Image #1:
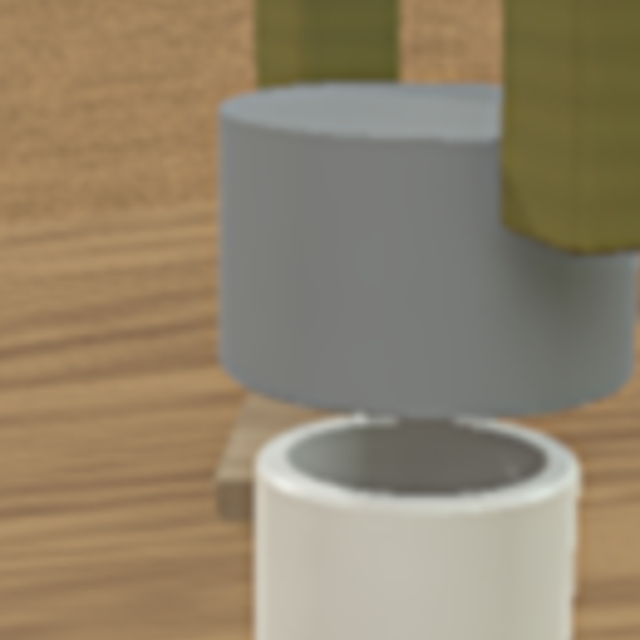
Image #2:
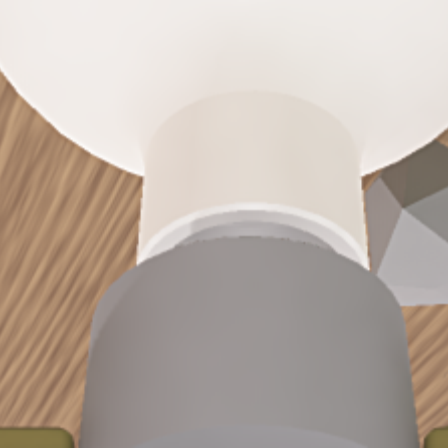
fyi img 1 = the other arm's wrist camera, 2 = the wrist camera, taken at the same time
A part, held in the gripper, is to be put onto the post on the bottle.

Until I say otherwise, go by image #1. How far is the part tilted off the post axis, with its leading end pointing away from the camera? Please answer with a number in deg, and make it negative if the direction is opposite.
0
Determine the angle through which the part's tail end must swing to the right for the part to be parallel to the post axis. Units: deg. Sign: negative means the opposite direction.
0
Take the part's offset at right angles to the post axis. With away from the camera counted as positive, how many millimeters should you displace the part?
-0.7 mm
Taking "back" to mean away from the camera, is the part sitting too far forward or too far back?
too far back
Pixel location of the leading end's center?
(426, 365)
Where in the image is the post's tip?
(417, 456)
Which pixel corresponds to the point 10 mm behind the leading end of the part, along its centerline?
(429, 219)
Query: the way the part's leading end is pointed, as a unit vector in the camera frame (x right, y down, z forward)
[0.03, 0.96, 0.28]
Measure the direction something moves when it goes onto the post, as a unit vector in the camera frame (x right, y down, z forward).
[0.04, 0.96, 0.28]
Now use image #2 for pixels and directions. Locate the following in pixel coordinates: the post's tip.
(252, 283)
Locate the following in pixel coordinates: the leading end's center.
(248, 334)
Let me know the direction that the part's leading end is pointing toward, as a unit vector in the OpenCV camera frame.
[0.00, -0.62, 0.78]
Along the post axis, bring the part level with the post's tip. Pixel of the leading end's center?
(248, 278)
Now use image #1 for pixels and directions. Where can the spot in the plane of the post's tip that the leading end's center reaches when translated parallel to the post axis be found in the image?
(425, 453)
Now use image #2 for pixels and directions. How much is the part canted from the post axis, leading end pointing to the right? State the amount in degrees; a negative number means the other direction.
0
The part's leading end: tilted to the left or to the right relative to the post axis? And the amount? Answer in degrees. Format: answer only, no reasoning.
0 deg
